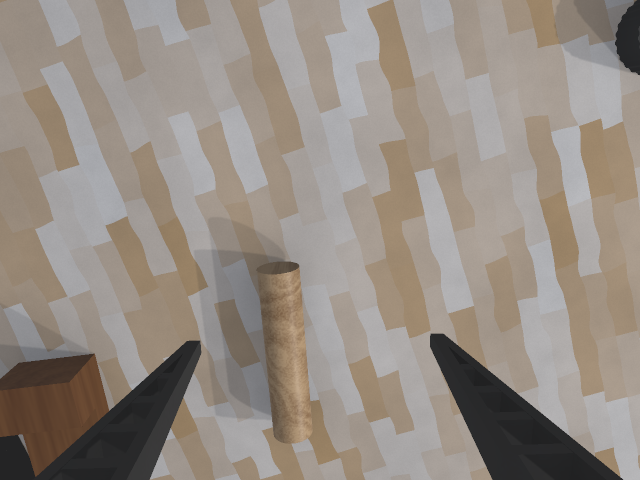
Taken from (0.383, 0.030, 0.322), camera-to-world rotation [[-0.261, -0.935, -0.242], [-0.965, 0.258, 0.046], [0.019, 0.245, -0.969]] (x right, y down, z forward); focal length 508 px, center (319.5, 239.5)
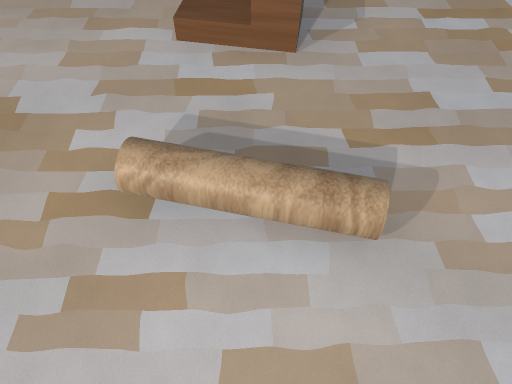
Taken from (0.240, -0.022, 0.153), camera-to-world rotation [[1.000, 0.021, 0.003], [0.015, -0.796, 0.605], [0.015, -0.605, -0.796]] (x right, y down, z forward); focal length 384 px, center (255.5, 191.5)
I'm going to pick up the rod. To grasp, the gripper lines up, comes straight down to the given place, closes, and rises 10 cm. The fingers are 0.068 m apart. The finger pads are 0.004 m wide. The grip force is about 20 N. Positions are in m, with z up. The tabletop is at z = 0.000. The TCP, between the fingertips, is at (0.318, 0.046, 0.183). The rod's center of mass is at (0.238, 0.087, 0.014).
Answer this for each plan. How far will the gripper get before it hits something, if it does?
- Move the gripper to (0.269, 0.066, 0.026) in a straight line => All the way
